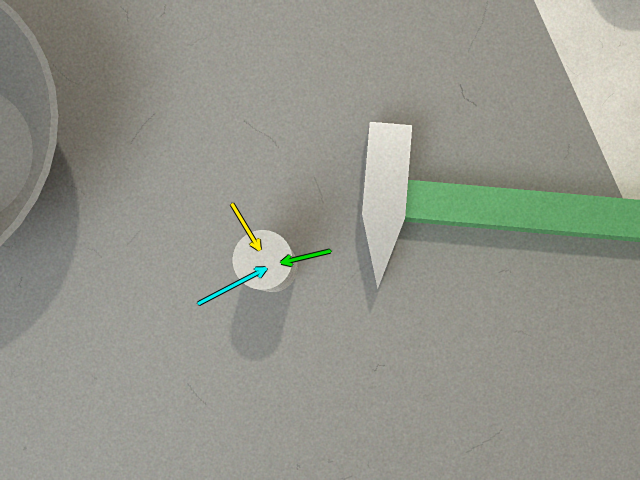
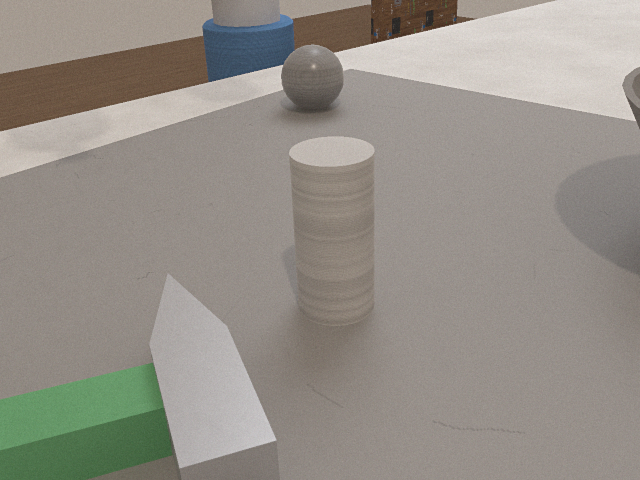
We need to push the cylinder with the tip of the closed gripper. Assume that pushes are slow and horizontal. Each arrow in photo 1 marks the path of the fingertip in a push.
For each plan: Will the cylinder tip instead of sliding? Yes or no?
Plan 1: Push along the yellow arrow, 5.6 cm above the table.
Yes
